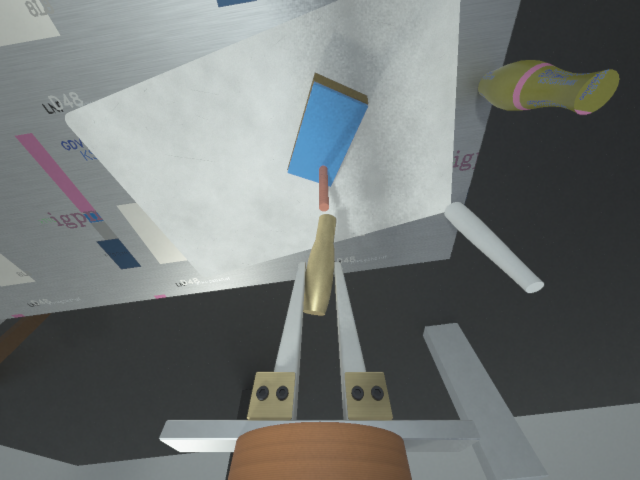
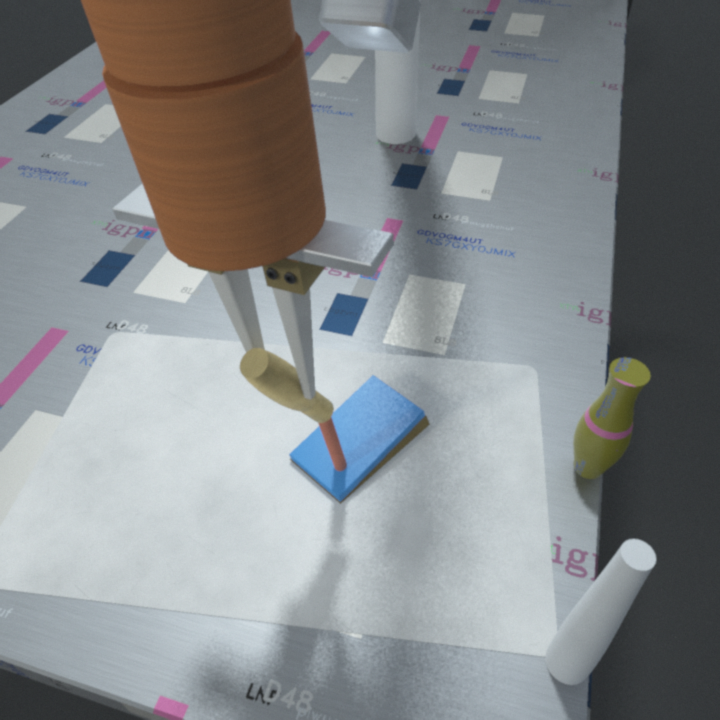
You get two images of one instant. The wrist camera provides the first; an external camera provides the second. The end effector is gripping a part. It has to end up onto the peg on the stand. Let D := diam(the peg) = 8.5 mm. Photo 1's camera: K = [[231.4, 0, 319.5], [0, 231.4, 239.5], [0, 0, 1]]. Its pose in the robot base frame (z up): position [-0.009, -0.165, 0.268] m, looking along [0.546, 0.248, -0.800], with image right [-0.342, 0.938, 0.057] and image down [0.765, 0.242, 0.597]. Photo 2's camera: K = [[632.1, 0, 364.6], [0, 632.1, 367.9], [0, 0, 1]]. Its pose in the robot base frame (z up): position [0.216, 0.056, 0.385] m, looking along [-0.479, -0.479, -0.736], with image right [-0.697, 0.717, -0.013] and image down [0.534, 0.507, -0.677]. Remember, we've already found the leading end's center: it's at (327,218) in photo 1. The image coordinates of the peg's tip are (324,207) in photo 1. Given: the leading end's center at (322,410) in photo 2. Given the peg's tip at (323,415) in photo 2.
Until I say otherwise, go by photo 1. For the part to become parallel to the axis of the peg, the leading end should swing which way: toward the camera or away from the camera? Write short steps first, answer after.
If it were straight, the part would be seen about 40° from end-on
It's seen about 58° from end-on
Its rear end leans 58 - 40 = 18° away from the camera, so its leading end points toward the camera
So: Away
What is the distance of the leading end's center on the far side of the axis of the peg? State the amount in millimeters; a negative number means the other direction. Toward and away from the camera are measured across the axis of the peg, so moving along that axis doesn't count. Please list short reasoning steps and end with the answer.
Photo 1: leading end at (327,218), peg at (324,207)
Photo 2: leading end at (322,410), peg at (323,415)
Let g be the gap along the axis, d the offset away from photo 1's camera, and s the offset to the right in photo 1
s ≈ 2.9 mm
In photo 1 it looks 8.9 mm out along the axis: 0.61 g + 0.79 d - 0.01 s = 8.9
In photo 2 it looks 2.7 mm out along the axis: 0.55 g - 0.64 d - 0.53 s = 2.7
Solving: g = 11.0 mm, d = 2.8 mm
So: +2.8
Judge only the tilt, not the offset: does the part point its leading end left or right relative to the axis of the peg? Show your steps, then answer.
Leading end at (327,218)
50 mm back along its center line: (318,278)
If it were straight, that would be at (329,268)
The difference has a component of 11.5 px left
At about 1.48 px/mm, that's 11.5 / 1.48 = 7.8 mm
Its rear end leans asin(7.8 / 50) = 9° that way, so its leading end points right
So: Right
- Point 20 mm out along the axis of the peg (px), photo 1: (324,223)
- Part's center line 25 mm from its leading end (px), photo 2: (302,396)
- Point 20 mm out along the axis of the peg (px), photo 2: (316,396)
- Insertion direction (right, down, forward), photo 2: [0.13, 0.58, 0.80]
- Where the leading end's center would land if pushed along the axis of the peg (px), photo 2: (325,421)
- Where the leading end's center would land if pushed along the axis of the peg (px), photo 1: (327,210)
